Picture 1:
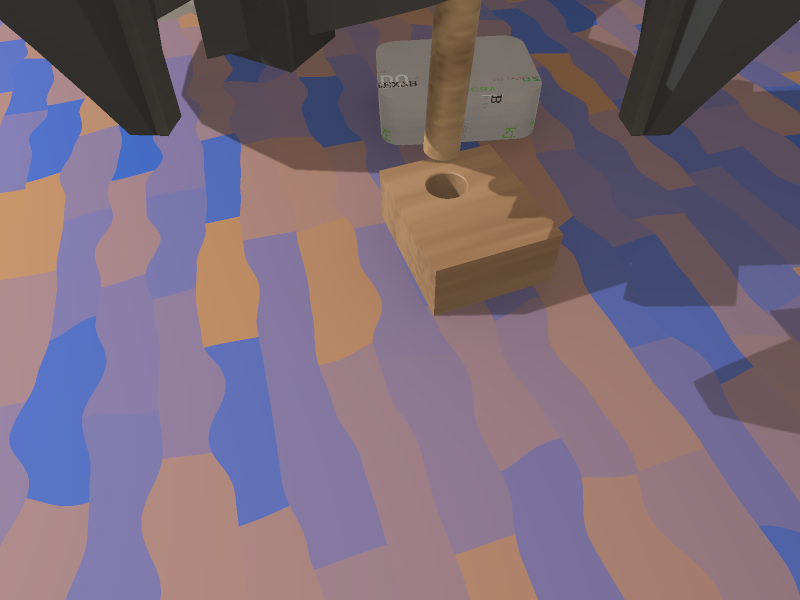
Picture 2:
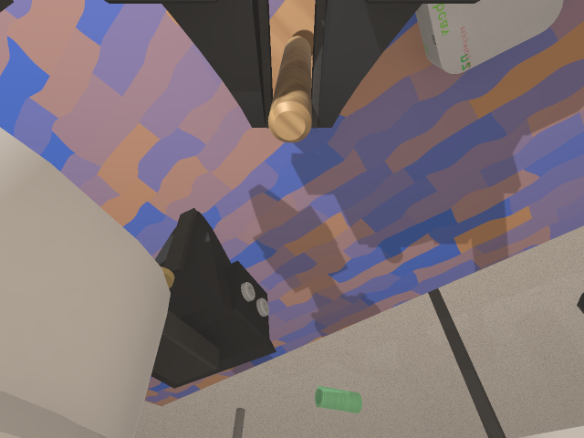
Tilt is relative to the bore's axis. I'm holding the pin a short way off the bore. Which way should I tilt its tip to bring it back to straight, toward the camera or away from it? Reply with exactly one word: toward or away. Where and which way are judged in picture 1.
toward
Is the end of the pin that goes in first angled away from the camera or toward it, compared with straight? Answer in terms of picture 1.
away
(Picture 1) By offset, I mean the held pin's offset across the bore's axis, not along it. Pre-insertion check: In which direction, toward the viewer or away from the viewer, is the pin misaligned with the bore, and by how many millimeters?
Toward the viewer, 2.0 mm
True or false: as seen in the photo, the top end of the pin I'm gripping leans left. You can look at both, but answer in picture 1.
False
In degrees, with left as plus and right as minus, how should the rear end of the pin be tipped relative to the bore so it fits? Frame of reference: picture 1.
+3°
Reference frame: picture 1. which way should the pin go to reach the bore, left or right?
right
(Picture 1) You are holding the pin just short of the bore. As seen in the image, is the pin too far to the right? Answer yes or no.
No
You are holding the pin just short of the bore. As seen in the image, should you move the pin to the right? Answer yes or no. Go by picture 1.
Yes
